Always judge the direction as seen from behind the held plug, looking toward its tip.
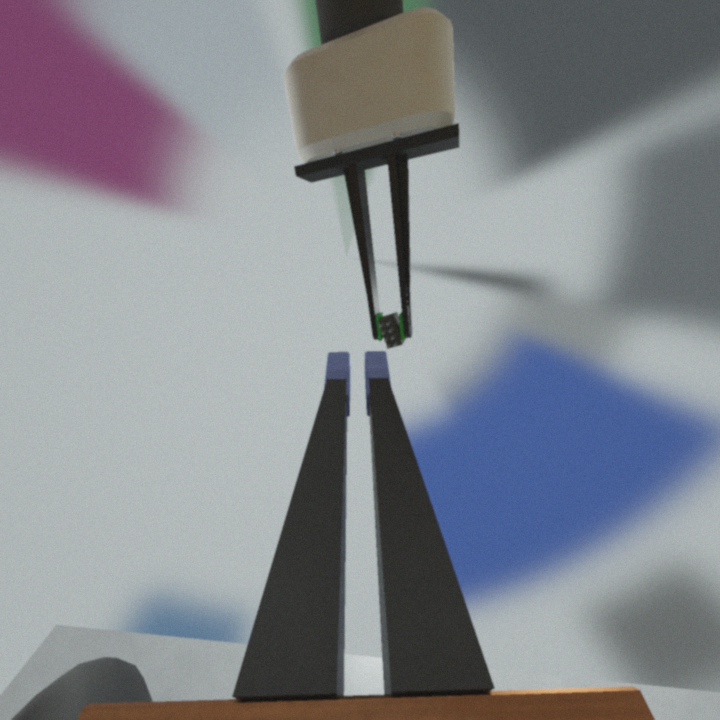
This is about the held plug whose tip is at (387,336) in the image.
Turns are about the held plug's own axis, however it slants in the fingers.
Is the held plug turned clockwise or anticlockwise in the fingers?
Clockwise
